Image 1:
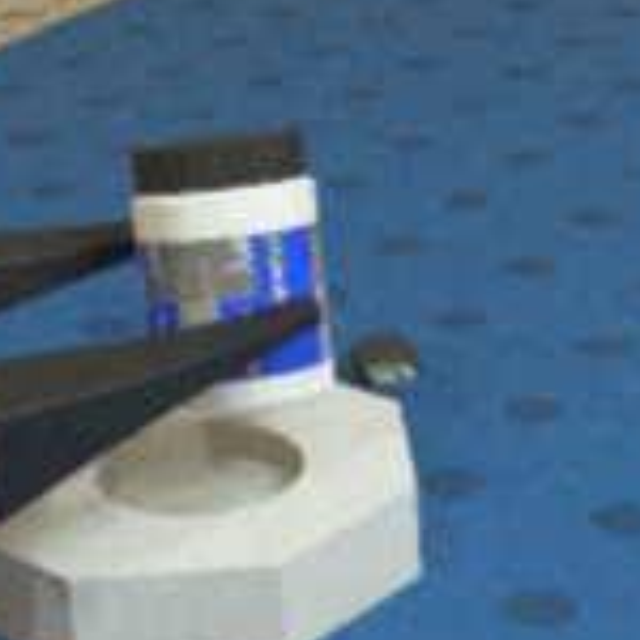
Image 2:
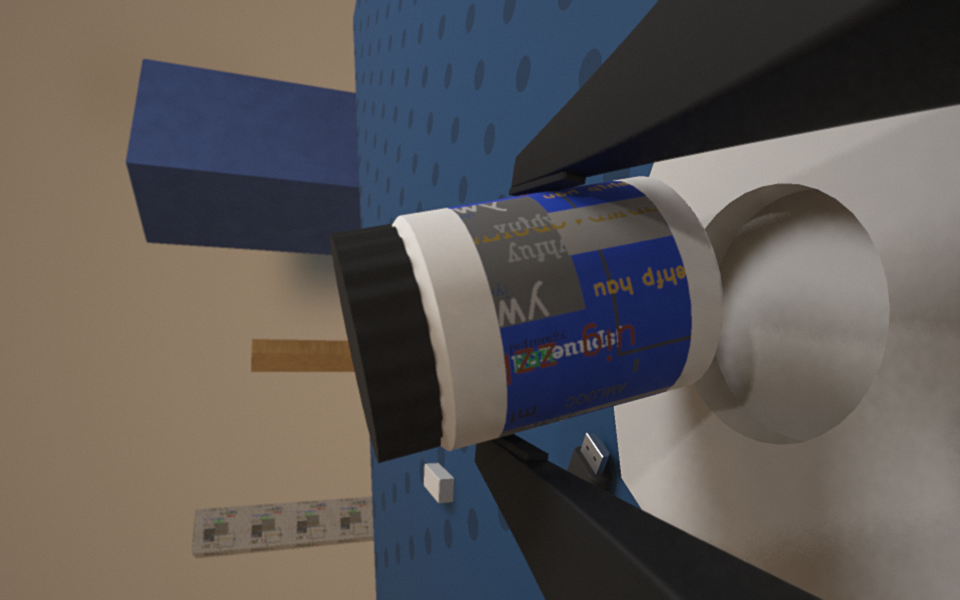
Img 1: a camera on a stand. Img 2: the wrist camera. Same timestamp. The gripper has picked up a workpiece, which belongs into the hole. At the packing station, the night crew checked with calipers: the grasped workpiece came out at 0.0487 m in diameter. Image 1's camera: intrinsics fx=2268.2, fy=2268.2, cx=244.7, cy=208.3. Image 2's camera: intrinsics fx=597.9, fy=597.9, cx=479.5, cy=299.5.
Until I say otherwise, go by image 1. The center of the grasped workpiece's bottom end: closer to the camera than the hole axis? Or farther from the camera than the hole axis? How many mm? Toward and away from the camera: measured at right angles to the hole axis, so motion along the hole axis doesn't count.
0.3 mm farther
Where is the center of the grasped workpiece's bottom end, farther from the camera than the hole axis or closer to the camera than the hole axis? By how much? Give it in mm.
0.3 mm farther
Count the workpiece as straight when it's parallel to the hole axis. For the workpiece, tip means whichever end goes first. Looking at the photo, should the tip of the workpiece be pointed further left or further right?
It should be pointed further left.
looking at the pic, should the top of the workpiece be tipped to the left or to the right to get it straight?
right
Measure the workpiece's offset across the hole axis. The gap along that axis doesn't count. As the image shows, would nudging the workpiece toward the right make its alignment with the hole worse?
Yes
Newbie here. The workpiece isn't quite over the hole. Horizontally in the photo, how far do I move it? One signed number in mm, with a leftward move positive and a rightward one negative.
+13.6 mm
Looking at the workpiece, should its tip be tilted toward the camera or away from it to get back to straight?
away
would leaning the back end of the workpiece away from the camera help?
no
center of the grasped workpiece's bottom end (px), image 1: [245, 399]
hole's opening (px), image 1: [200, 467]
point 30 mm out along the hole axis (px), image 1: [192, 366]
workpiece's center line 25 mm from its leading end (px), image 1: [235, 307]
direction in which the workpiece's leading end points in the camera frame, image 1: [0.11, 0.99, 0.09]
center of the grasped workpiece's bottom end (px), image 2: [658, 281]
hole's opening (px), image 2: [762, 312]
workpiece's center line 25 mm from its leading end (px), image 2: [559, 303]
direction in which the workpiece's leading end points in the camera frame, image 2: [0.95, -0.20, 0.26]
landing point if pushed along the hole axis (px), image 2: [723, 285]
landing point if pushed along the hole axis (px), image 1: [249, 463]
